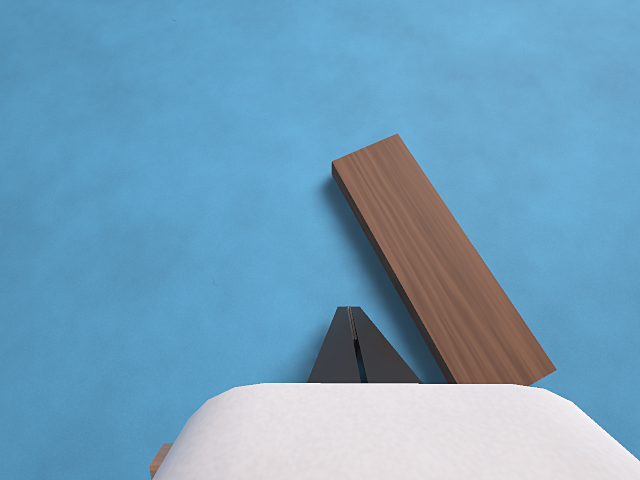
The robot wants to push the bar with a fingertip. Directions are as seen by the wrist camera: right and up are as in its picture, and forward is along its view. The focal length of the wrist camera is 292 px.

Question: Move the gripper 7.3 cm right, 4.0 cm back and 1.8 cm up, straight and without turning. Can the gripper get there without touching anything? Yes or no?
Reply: Yes
